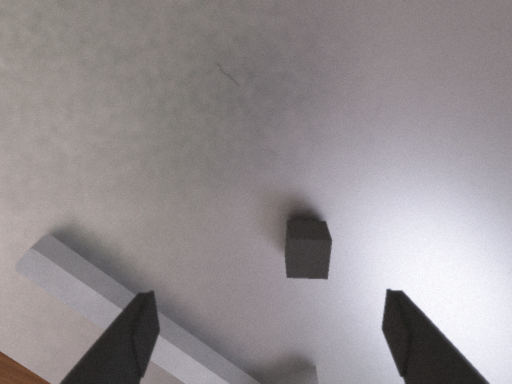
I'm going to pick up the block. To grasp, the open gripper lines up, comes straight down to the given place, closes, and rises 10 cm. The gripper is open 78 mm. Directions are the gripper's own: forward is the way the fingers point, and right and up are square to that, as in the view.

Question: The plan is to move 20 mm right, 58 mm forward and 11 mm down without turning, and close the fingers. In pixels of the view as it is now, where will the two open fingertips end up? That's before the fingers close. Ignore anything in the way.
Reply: [230, 248] and [388, 246]

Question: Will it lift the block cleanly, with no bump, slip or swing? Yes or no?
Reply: No

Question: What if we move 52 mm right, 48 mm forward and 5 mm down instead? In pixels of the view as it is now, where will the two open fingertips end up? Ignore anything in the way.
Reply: [297, 248] and [467, 246]

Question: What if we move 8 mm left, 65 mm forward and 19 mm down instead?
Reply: [178, 256] and [328, 254]

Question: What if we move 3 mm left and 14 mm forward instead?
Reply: [159, 285] and [364, 283]

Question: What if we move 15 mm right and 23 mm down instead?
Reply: [205, 359] and [418, 358]

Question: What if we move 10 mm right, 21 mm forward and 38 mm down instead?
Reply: [202, 347] and [382, 347]

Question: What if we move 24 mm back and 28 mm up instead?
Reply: [120, 286] and [421, 283]

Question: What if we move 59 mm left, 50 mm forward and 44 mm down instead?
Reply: [81, 314] and [230, 313]

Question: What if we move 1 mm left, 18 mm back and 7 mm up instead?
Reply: [134, 331] and [399, 329]
